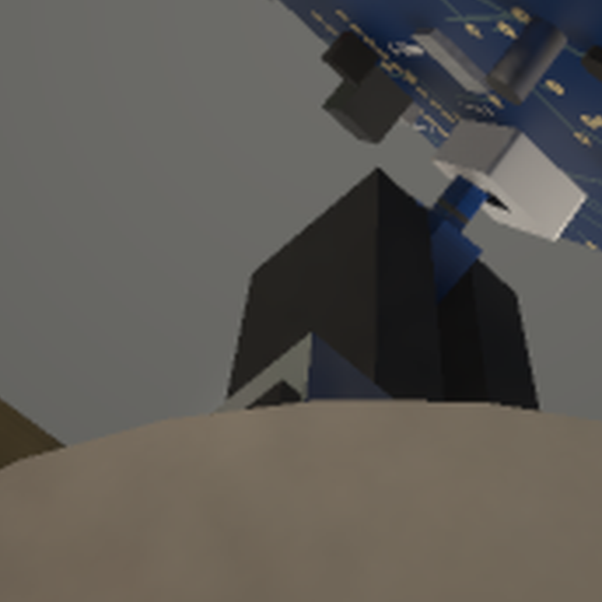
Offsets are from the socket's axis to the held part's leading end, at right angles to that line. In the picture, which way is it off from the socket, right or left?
left
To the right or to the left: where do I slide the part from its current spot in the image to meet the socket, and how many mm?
To the right, 2.5 mm
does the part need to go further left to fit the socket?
no
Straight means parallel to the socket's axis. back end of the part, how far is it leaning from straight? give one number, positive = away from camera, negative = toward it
+7°
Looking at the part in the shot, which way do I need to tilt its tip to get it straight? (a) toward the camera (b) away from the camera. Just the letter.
b
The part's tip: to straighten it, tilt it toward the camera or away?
Away, by 7°.
